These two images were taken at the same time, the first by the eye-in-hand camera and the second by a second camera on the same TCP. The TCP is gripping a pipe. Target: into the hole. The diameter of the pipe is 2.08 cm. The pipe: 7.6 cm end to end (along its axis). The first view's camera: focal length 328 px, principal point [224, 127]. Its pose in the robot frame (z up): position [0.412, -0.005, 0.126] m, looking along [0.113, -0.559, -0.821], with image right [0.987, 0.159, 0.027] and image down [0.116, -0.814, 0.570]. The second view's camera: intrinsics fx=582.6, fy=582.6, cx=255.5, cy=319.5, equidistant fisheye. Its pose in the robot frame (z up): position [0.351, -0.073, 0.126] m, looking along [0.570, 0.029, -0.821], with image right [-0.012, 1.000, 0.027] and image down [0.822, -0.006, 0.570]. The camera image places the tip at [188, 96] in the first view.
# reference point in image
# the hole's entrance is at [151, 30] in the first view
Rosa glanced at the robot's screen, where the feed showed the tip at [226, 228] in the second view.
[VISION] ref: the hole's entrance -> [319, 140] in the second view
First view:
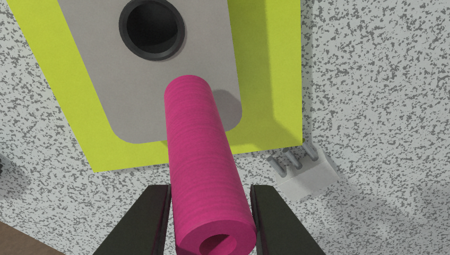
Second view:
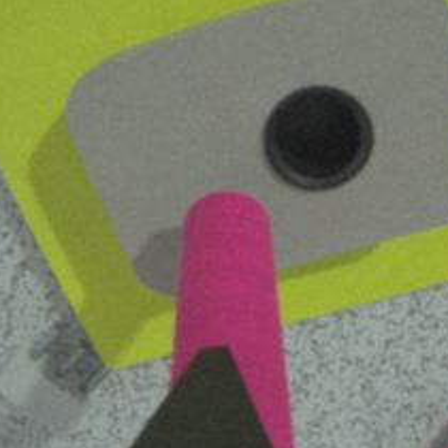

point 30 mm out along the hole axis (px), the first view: [138, 59]
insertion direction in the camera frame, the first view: [-0.03, -0.57, 0.82]
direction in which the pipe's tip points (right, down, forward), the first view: [-0.19, -0.56, 0.80]
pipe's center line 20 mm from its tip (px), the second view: [227, 282]
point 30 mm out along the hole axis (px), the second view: [338, 185]
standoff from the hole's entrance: 11.8 mm
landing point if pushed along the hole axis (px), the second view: [227, 208]
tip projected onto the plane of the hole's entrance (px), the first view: [190, 84]
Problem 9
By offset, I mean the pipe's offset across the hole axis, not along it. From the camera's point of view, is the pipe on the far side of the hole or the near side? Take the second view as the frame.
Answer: The far side
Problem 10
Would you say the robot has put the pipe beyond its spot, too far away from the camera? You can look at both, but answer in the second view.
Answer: Yes
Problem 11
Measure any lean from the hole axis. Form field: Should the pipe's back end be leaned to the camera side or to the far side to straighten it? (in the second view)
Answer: The back end should be leaned 9° to the camera side.
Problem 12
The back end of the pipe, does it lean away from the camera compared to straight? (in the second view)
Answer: Yes
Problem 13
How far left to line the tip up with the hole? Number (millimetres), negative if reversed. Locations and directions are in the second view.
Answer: -25.2
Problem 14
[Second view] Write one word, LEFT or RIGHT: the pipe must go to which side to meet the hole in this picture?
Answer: RIGHT
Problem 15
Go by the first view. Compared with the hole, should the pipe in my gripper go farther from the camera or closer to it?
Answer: It should go closer to the camera.
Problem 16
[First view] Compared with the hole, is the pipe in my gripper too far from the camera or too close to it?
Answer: It's too far from the camera.
